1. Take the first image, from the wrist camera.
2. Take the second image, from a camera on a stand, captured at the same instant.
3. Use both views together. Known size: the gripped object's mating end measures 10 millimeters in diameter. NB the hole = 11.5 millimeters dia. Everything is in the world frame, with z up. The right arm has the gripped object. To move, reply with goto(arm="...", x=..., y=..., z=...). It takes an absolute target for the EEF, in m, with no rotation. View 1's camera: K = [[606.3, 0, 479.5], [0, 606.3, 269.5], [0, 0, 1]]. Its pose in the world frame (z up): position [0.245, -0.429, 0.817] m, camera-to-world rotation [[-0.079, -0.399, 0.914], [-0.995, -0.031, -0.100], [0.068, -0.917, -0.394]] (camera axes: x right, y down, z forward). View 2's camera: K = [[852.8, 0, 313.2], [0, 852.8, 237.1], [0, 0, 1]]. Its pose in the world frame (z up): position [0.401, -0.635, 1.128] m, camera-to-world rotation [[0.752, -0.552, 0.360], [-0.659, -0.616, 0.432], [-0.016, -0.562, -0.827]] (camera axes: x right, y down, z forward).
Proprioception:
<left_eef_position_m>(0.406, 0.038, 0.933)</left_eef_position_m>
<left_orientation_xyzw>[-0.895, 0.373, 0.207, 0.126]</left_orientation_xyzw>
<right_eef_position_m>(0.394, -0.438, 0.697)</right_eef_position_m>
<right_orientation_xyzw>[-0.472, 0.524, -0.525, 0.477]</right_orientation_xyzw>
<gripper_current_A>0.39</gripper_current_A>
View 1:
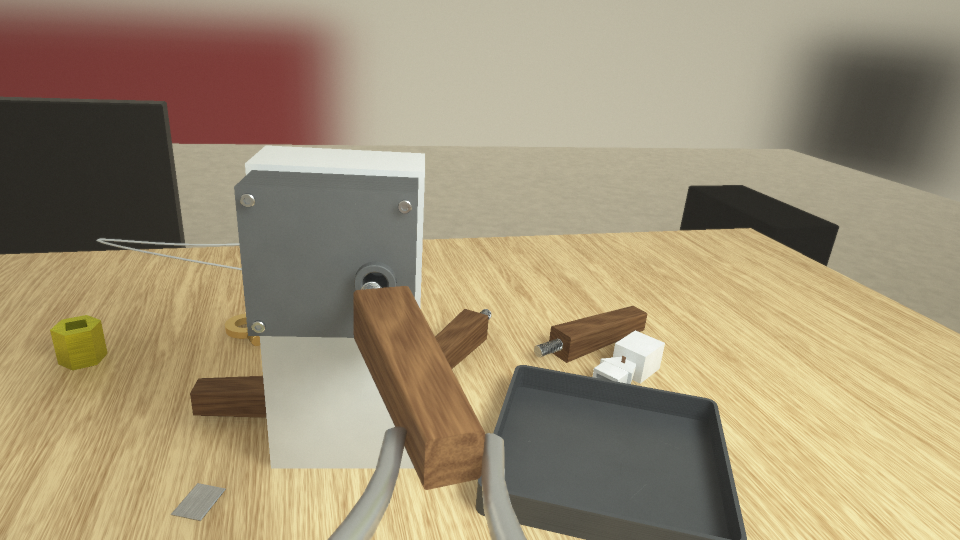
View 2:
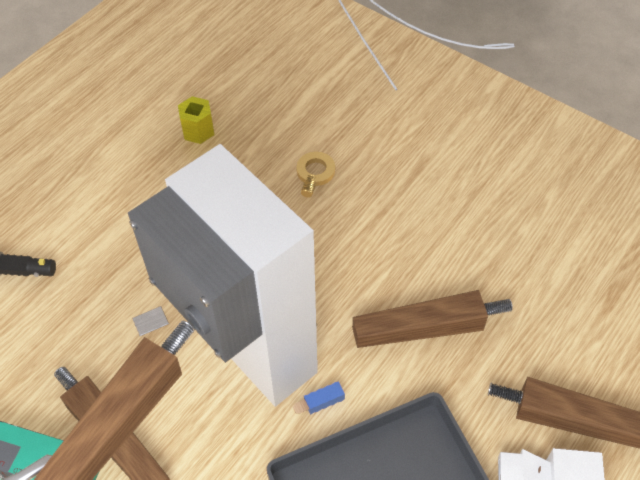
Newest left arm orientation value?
[-0.895, 0.373, 0.207, 0.126]
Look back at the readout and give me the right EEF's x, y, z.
(0.394, -0.438, 0.697)
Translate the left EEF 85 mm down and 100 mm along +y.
goto(arm="left", x=0.406, y=0.138, z=0.848)
